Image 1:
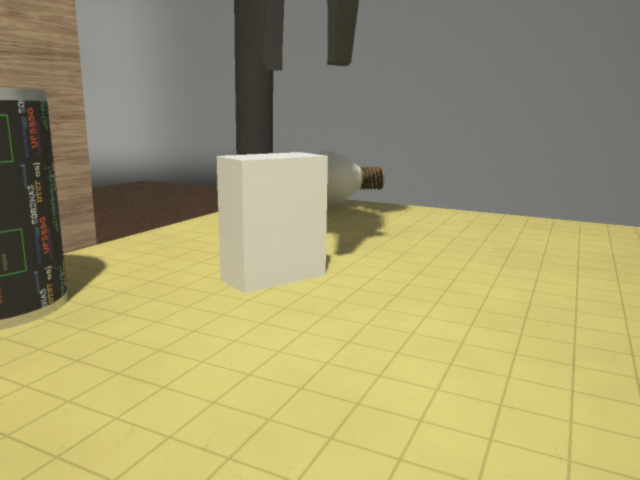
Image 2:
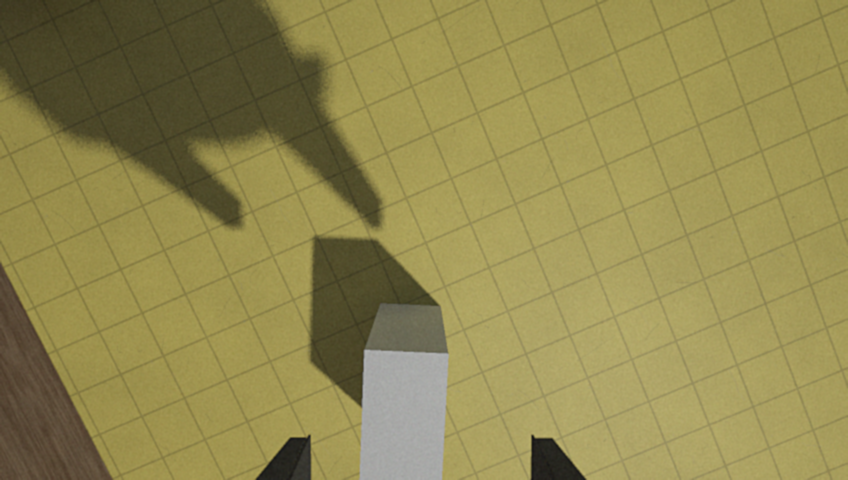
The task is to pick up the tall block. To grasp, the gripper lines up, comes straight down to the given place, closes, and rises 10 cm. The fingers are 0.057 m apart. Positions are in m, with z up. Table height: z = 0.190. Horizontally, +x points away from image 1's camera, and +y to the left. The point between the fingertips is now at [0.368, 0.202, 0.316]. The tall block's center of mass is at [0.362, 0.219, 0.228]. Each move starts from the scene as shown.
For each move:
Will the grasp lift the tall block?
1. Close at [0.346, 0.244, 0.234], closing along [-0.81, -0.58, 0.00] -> Yes
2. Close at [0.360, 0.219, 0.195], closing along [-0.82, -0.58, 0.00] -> Yes
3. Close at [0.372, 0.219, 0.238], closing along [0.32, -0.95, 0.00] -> No
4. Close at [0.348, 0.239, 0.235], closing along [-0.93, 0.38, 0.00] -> No
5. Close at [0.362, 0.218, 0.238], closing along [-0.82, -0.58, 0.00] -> Yes
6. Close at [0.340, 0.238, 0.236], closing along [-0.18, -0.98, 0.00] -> No
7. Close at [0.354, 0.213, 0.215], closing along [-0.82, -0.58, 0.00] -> Yes
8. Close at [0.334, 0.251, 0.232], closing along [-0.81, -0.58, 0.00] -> No
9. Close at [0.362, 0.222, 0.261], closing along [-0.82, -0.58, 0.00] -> Yes
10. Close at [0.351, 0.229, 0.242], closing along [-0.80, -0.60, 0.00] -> Yes
